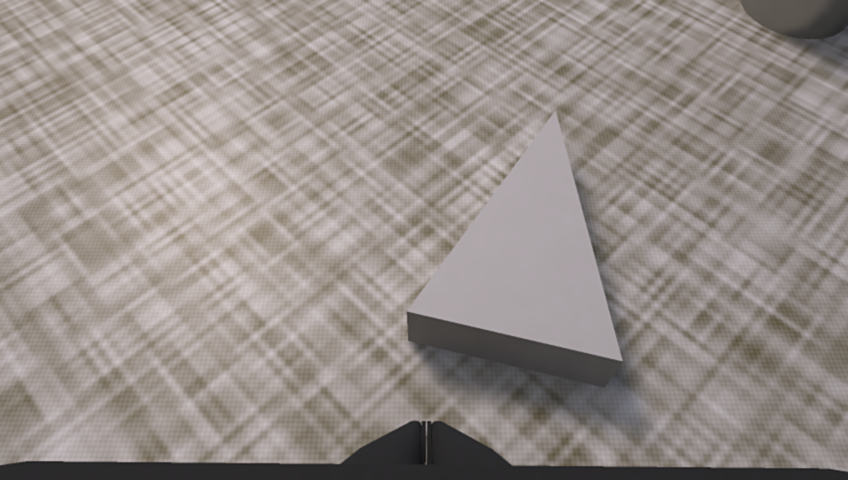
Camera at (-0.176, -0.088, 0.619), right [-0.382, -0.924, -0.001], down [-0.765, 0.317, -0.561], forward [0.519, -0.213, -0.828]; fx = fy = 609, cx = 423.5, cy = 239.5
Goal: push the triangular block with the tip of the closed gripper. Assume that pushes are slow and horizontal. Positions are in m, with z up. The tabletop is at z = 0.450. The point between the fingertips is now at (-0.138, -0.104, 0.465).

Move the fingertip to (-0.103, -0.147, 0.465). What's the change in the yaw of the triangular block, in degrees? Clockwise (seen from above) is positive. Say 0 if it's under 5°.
0

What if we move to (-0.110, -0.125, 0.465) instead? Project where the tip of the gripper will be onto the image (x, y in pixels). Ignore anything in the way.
(456, 325)

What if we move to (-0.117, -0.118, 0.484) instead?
(446, 324)
